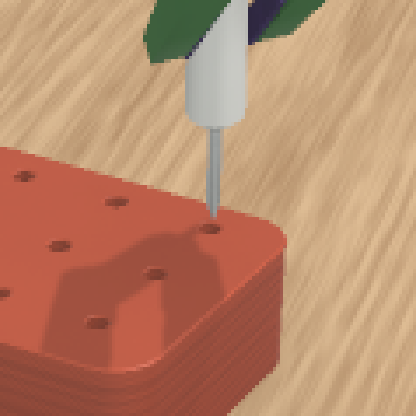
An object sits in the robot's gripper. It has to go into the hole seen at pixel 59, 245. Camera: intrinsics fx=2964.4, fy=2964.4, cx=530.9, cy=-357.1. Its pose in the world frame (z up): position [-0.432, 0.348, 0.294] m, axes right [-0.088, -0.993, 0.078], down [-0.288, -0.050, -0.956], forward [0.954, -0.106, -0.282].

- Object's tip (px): (213, 218)
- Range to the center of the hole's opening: 56.7 cm
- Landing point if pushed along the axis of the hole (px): (213, 219)
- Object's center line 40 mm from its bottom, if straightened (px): (223, 25)
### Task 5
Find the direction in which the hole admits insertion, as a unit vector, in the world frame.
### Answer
[0.00, 0.00, -1.00]
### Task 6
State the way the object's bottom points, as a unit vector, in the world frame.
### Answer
[0.19, -0.03, -0.98]
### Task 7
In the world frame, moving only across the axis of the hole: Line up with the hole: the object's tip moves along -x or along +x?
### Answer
-x
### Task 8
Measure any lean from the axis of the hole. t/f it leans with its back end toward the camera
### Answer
true
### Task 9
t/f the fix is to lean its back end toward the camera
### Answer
false
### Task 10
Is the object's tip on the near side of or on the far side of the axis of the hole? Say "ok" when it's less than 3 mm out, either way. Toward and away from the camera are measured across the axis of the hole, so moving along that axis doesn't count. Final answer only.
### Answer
Far side
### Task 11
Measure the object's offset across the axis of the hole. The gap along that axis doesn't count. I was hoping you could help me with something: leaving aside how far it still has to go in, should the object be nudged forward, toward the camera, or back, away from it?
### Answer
forward
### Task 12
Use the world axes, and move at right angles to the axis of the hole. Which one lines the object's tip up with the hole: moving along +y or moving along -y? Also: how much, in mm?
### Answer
+y, 28.2 mm
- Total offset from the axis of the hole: 30.6 mm
